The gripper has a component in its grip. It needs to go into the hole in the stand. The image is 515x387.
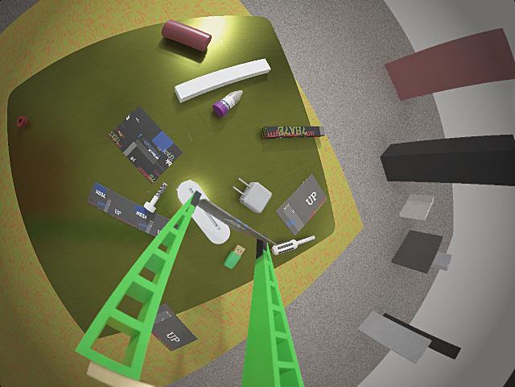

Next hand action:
Swing the component's tail end 6° down in the image, pivoting on its tip. Twist it 20° clockwise, as seen from its tail end. Move the component 5 mm left and 3 mm up in the image. Then guide it straight in.
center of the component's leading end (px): (212, 215)
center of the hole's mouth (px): (204, 210)
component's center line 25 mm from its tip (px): (218, 217)
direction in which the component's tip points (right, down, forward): [-0.42, 0.04, 0.91]
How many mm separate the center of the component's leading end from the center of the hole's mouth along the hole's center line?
Hard to tell from nearly end-on: probably 3 to 25 mm. A look from the side would help.
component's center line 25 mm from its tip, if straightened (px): (218, 220)
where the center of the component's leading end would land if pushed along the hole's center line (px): (209, 212)
